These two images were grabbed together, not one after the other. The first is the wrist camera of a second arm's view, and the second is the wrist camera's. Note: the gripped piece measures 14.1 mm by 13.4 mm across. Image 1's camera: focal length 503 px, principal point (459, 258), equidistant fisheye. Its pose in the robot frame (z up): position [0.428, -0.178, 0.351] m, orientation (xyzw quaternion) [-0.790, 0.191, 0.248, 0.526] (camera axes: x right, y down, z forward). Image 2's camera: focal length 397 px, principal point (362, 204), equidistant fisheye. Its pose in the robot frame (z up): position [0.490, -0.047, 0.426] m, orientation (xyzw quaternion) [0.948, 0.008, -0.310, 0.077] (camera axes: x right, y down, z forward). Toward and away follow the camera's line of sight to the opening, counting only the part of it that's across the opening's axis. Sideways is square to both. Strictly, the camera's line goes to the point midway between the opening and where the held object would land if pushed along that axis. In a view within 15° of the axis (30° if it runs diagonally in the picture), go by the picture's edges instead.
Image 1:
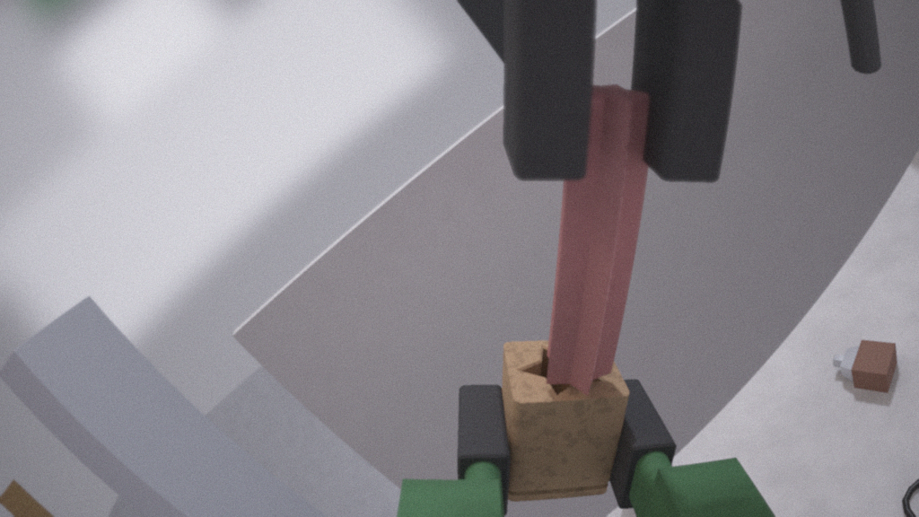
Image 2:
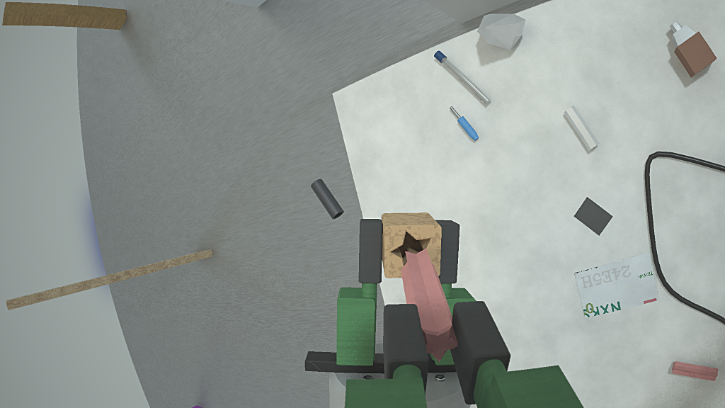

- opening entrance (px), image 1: (563, 367)
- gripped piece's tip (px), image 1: (575, 373)
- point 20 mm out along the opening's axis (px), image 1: (571, 282)
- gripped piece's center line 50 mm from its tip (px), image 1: (606, 131)
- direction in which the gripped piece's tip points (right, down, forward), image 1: [0.02, 0.87, 0.50]
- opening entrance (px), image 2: (412, 251)
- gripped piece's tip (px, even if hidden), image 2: (416, 262)
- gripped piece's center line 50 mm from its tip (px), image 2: (435, 331)
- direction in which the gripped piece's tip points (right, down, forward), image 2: [0.01, -0.29, 0.96]
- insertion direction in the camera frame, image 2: [0.00, -0.15, 0.99]
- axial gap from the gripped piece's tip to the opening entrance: 1 mm
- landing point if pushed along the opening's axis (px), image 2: (416, 261)
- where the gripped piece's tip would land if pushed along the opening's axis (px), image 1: (574, 378)
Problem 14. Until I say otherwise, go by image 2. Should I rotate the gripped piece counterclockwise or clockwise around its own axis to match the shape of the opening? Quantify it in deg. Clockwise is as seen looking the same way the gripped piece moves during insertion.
clockwise, 26°
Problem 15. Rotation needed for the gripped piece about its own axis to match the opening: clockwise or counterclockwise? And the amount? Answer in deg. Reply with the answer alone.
clockwise, 26°
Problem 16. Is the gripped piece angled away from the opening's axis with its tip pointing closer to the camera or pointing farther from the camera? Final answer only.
closer
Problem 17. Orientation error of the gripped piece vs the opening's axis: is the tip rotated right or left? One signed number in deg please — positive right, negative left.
4
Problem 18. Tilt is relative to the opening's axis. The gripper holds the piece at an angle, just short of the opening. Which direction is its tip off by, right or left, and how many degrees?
Right, 4 degrees
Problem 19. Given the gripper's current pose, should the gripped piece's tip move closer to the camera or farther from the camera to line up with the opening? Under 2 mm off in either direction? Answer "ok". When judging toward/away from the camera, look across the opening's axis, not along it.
closer
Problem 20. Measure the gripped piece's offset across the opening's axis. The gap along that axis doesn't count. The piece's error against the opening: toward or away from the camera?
Away
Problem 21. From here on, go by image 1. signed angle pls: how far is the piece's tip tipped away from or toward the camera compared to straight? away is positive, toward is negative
+8°
